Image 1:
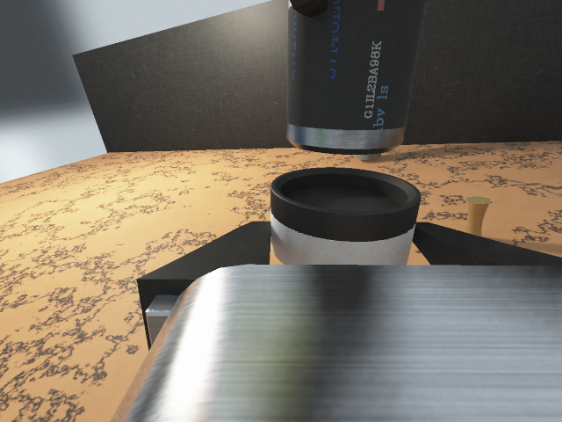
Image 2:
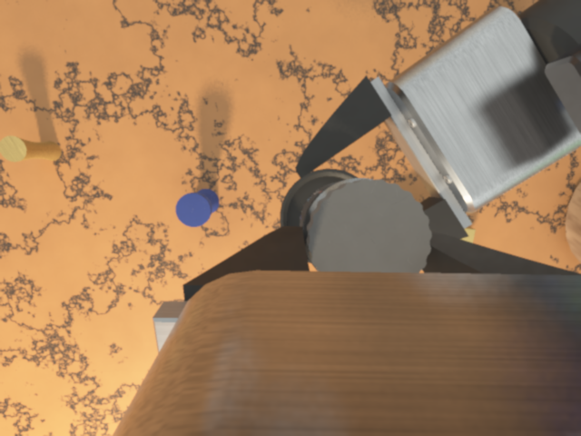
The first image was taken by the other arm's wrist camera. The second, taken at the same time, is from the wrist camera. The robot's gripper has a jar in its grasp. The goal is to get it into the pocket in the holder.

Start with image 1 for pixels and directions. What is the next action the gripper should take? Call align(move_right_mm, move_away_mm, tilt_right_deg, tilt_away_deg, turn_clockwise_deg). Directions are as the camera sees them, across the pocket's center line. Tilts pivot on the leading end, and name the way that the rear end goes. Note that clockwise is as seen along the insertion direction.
align(1.4, 2.3, 0, 0, 0)
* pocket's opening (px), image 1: (342, 185)
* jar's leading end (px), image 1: (342, 144)
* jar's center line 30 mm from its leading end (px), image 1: (351, 40)
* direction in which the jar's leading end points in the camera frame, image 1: [0.00, 0.92, 0.40]
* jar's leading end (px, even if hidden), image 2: (338, 222)
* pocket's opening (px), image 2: (329, 218)
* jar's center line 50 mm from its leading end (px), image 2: (362, 236)
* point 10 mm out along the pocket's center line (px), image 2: (331, 220)
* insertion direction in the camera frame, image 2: [0.01, -0.09, 1.00]
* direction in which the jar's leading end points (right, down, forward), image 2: [0.01, -0.09, 1.00]
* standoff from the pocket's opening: 14.8 mm
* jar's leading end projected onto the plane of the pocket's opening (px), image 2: (334, 219)
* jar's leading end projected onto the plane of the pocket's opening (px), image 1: (338, 186)
